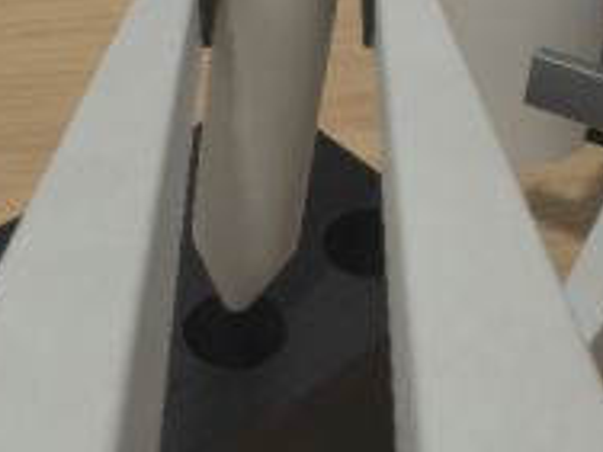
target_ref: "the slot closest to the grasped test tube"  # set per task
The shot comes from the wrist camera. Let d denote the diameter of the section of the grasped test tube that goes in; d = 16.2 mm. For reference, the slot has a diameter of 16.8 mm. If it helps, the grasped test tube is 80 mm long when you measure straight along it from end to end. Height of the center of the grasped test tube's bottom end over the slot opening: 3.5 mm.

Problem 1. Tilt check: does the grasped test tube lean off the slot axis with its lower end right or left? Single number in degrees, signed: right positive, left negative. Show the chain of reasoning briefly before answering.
Lower end at x=236, y=302
50 mm back along its center line: x=271, y=38
If it were straight, that would be at x=220, y=55
The difference has a component of 52.1 px right
At about 7.43 px/mm, that's 52.1 / 7.43 = 7.0 mm
Its rear end leans asin(7.0 / 50) = 8° that way, so its lower end points left
=> -8

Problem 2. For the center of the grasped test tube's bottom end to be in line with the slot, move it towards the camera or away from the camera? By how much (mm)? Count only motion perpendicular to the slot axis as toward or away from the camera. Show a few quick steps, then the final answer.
Lower end at x=236, y=302, slot at x=235, y=329
Gap along the axis ≈ 3.5 mm
Pushed straight in, it lands at x=237, y=316
Its miss has a component of 12.4 px away from the camera
Scale that way ≈ 4.68 px/mm
Offset = 12.4 / 4.68 = 2.6 mm
=> towards, 2.6 mm

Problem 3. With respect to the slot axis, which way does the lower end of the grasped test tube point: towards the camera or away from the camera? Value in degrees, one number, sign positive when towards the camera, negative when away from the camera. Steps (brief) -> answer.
If it were straight, the grasped test tube would be seen about 41° from end-on
It's seen about 46° from end-on
Its rear end leans 46 - 41 = 5° away from the camera, so its lower end points towards the camera
=> 5
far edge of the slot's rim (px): x=232, y=290
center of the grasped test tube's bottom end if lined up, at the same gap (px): x=234, y=315
